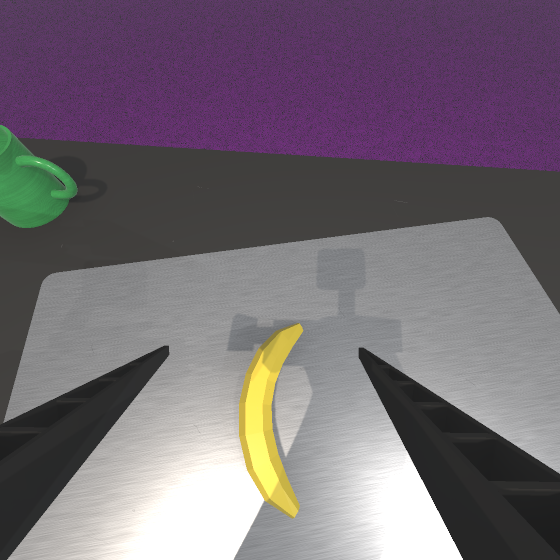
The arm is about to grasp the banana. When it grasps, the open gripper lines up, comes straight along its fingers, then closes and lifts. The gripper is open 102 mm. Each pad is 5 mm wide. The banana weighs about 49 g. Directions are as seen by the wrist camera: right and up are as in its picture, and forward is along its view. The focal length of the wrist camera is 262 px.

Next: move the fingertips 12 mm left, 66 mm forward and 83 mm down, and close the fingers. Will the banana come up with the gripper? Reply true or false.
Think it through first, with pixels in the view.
Open fingertips: (188, 433) and (317, 434)
Their height above the table: 6 mm
Way in: clear.
The fingers overlap it by 21 mm from their tips.
Width at the pads: 28 mm
Once gripped, the pads press on it about 15° from head-on.
Weight: about 49 g
Center of mass: (265, 404)
The pads can hold that.
Answer: true
